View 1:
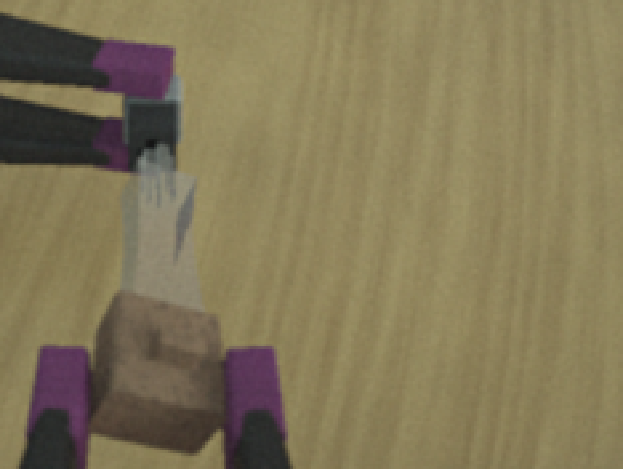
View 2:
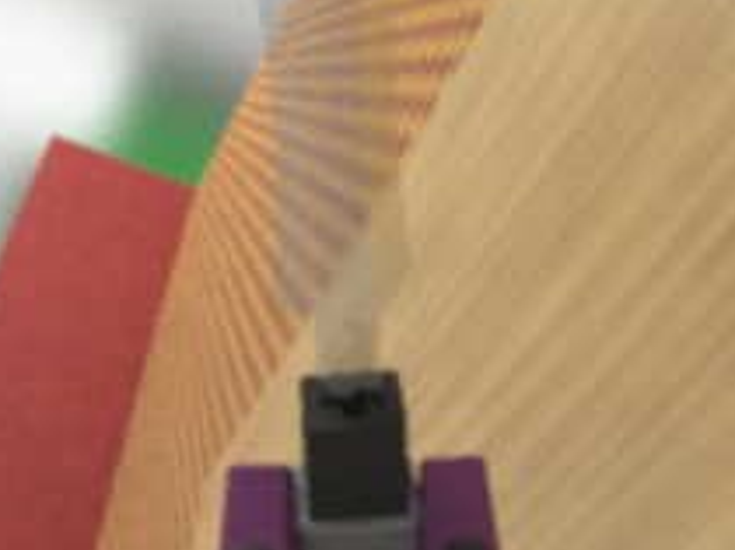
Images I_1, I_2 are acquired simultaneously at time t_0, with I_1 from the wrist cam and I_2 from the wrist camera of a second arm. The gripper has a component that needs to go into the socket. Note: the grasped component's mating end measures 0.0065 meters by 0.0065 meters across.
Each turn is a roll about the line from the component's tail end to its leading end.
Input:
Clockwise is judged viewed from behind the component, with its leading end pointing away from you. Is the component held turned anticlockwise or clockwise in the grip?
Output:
clockwise
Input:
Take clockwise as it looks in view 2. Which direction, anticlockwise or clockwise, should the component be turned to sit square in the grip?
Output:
anticlockwise
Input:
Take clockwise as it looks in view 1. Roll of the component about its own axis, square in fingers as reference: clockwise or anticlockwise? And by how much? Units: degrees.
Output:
21.4 degrees clockwise
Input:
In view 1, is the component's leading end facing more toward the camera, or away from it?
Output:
away
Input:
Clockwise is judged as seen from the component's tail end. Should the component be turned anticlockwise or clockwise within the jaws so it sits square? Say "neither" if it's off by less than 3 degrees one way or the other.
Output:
anticlockwise
